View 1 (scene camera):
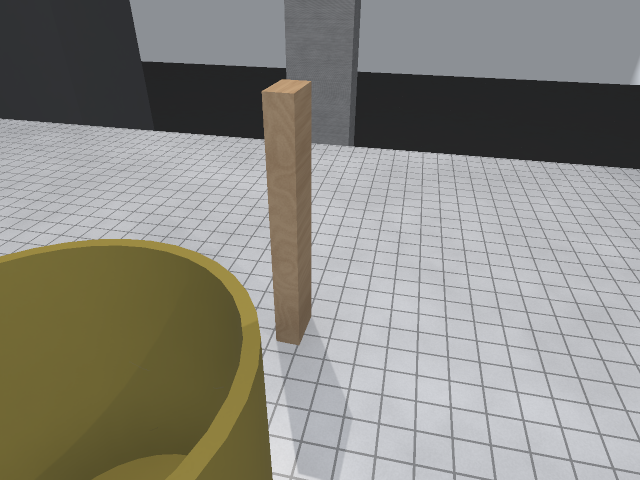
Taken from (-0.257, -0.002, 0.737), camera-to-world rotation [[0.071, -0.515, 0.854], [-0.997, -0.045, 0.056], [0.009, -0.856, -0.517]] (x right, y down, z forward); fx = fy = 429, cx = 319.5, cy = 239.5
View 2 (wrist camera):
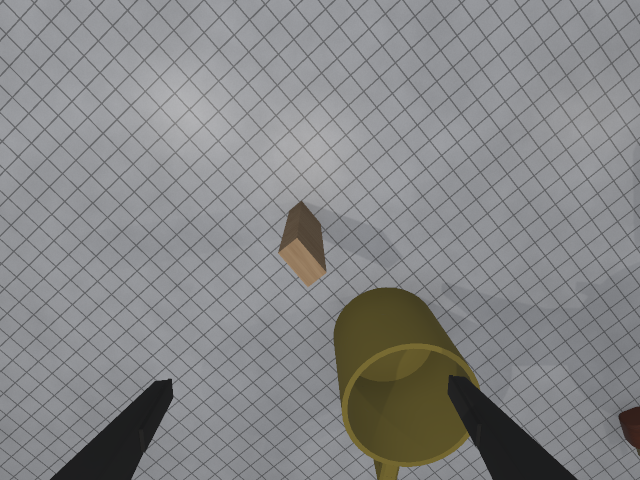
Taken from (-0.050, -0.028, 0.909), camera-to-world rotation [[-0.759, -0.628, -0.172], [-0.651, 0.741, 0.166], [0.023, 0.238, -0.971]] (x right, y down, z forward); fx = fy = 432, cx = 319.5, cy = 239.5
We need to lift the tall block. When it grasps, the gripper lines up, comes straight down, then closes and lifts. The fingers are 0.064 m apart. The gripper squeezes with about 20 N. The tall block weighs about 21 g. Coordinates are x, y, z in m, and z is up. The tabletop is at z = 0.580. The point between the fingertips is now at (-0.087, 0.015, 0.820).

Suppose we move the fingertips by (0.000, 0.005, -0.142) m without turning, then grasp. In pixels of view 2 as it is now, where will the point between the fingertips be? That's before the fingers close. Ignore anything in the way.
(304, 246)

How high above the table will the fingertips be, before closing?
0.097 m

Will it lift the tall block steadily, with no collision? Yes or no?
Yes
